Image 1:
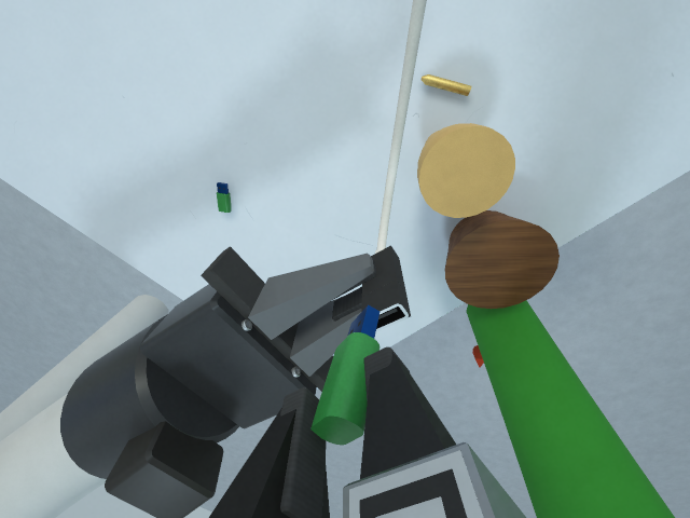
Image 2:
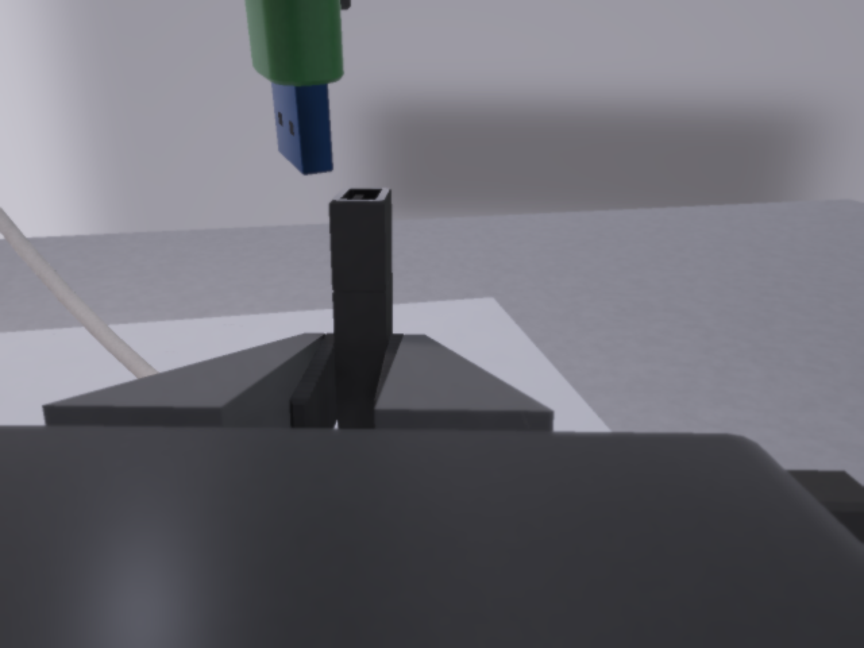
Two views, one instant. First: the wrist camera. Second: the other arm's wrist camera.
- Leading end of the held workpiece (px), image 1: (365, 317)
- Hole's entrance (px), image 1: (386, 318)
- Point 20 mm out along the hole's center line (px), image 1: (390, 365)
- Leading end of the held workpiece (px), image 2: (305, 161)
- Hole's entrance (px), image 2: (362, 193)
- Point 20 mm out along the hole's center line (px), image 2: (358, 51)
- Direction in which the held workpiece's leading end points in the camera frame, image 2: [-0.01, 0.85, 0.52]
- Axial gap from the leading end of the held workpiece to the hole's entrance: 5 mm
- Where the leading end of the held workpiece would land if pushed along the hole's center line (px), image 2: (306, 196)
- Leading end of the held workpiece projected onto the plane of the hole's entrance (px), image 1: (365, 307)
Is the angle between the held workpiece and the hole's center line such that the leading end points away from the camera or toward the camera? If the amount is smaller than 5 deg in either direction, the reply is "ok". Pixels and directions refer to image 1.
Toward
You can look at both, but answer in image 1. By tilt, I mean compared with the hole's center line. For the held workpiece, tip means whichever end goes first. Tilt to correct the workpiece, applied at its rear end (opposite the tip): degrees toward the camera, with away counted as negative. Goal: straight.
7°
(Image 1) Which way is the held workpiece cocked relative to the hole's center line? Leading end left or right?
Right
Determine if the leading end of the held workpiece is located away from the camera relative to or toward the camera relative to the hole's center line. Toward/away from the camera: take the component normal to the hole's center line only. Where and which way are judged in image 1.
Toward
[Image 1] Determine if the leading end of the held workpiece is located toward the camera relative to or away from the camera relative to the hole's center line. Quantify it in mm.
Toward, 5 mm
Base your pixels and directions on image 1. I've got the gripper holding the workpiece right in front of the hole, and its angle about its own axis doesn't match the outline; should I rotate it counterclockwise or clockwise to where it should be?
Rotate it 28° clockwise.
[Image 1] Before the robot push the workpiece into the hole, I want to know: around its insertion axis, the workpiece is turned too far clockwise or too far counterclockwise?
Too far counterclockwise
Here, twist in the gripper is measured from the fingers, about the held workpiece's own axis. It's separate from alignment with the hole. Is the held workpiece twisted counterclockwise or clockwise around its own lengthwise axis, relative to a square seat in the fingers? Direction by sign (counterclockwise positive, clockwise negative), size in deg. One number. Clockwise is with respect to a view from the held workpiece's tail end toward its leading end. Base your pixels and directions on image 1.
+28
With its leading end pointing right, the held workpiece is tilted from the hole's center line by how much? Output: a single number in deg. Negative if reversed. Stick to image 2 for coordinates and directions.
+1
